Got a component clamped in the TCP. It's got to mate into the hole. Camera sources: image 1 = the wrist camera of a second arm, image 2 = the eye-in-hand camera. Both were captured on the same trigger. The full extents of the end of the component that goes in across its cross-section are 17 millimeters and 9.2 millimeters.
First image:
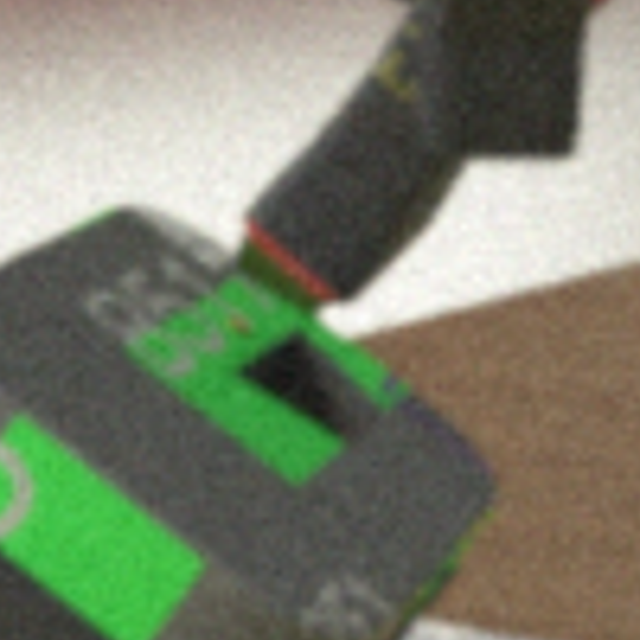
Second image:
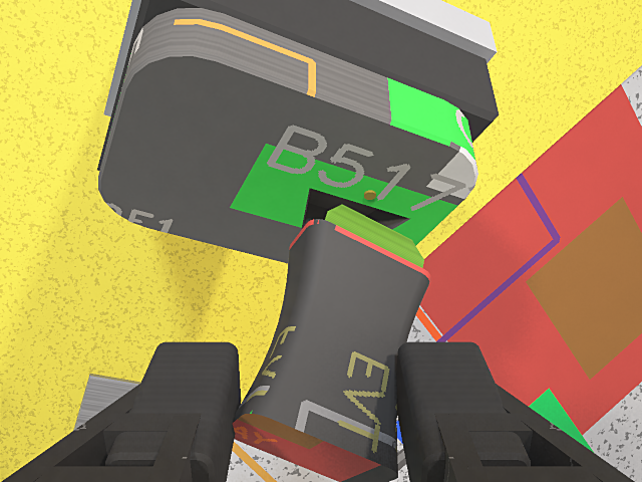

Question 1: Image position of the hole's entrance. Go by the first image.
x=317, y=389
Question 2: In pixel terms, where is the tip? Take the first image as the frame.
x=299, y=271
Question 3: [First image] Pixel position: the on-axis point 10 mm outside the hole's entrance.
x=386, y=295
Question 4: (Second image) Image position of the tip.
x=367, y=233
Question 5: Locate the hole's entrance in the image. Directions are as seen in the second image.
x=346, y=221
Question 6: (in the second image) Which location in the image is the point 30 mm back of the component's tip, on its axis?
x=323, y=404
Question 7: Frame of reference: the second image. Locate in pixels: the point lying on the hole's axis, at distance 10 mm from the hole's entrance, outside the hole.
x=348, y=269
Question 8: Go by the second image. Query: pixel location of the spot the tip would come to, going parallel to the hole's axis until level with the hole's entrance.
x=365, y=198
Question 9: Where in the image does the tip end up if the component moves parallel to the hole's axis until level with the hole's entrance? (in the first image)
x=251, y=337
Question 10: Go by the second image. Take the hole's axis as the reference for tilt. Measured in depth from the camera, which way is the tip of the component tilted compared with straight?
Away from the camera
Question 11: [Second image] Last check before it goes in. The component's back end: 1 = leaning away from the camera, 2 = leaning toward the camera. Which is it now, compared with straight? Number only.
2
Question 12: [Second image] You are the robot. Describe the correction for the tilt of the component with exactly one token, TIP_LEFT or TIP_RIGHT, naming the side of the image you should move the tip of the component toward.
TIP_LEFT
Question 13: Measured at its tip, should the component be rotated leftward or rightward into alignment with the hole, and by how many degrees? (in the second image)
Leftward, 14°
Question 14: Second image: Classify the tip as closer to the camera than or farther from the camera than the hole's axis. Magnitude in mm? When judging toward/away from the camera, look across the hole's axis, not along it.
closer, 6.0 mm
